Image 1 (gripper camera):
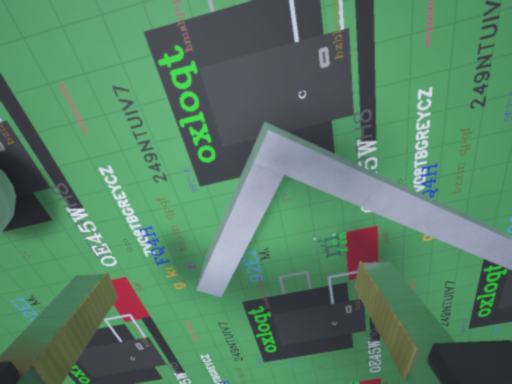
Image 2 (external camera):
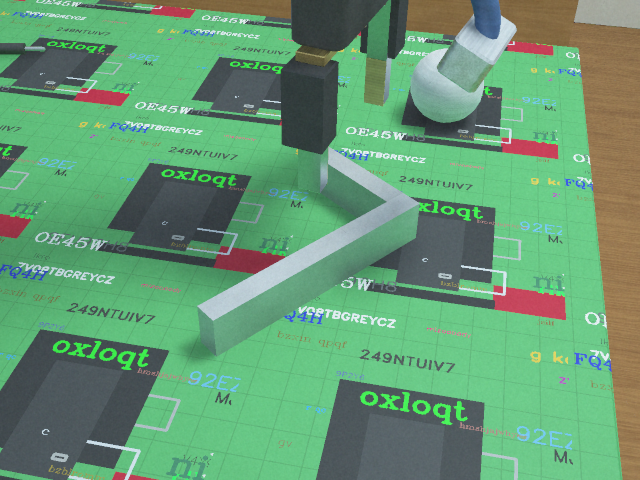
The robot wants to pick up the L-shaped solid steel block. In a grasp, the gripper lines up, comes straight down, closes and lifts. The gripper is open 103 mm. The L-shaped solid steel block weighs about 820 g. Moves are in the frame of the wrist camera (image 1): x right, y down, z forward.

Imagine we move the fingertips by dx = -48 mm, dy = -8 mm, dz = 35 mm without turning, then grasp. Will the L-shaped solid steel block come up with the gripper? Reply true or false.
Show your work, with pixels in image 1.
Open fingertips: (67, 246) and (246, 239)
Their height above the table: 16 mm
Way in: a finger hits the L-shaped solid steel block at (246, 241).
Answer: false

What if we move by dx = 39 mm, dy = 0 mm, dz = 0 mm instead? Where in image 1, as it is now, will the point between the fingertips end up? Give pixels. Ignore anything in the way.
(326, 279)

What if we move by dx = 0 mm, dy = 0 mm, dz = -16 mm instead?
(230, 297)

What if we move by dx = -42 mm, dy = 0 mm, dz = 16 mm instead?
(153, 267)

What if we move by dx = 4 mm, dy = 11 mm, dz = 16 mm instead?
(245, 289)

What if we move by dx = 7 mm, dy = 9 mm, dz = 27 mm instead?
(253, 276)

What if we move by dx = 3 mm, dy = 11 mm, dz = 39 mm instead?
(246, 272)

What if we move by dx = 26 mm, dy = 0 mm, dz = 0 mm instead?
(295, 279)
